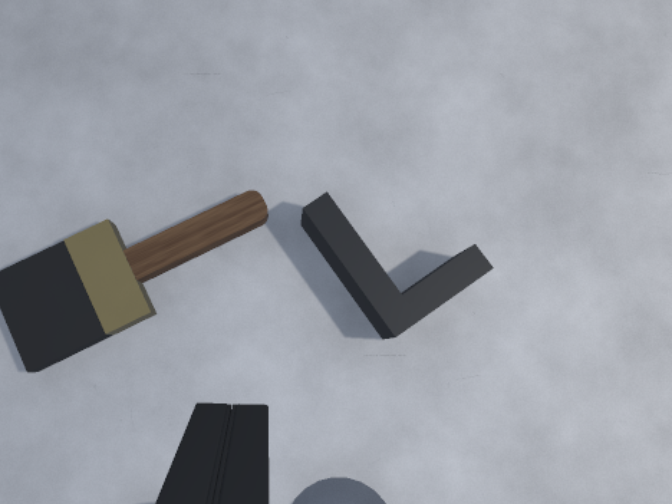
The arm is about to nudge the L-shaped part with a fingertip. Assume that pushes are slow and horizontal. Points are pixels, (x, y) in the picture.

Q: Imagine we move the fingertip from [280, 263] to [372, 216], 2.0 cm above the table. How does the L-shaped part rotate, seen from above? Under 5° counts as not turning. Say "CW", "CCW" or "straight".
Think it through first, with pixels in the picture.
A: In the picture, it goes mostly right.
The center of mass is at [385, 275].
The push's line passes above the center of mass.
Pushing right, above the center of mass, turns it clockwise.
Answer: CW
